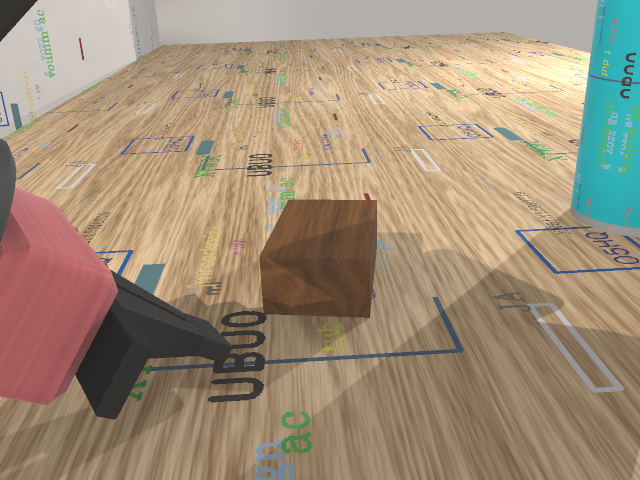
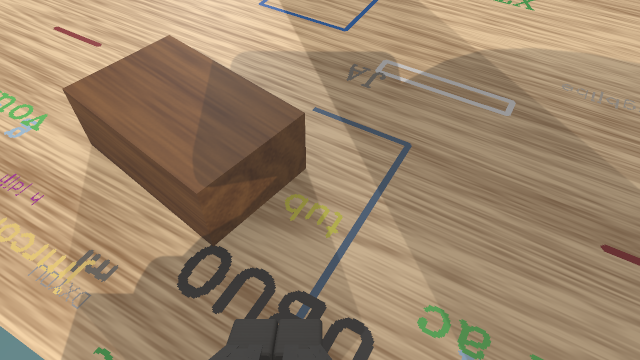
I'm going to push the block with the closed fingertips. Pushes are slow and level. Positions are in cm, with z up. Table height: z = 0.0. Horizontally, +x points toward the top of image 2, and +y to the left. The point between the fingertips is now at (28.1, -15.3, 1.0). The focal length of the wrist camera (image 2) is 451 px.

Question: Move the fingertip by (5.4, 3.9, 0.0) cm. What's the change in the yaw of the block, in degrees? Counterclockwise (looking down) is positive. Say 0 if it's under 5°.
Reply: -14

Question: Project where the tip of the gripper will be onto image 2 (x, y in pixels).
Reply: (173, 173)

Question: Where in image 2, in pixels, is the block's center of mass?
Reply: (189, 130)

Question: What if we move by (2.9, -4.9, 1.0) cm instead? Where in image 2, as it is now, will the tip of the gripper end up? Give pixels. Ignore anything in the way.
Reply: (453, 217)

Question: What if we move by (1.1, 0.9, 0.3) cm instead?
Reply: (246, 287)

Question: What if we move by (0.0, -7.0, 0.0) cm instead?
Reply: (548, 331)

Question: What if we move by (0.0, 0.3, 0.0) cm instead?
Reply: (268, 330)
